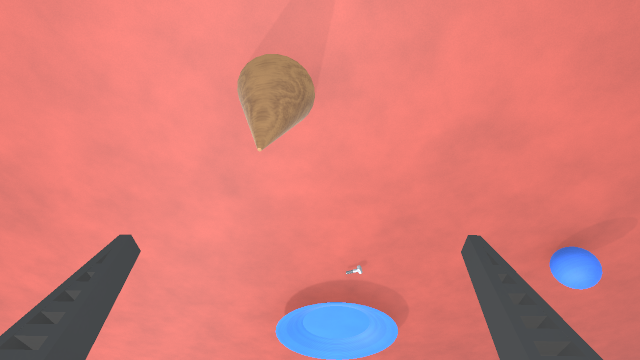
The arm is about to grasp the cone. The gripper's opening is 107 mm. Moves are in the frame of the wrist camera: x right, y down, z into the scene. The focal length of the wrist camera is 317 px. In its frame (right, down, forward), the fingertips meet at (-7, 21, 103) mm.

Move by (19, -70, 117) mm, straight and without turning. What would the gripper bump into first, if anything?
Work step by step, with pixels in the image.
Path of the gripper's tip: (297, 243) to (336, 108)
Height above the table: 158 mm to 22 mm
After 114 mm, a finger hits the cone at (248, 122).
Answer: The cone

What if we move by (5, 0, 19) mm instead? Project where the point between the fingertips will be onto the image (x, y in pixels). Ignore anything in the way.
(314, 233)

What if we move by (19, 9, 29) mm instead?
(348, 250)

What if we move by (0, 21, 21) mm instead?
(301, 286)

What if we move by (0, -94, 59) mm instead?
(305, 36)

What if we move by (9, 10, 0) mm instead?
(325, 274)

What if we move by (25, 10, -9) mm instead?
(379, 281)

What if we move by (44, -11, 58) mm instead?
(392, 198)
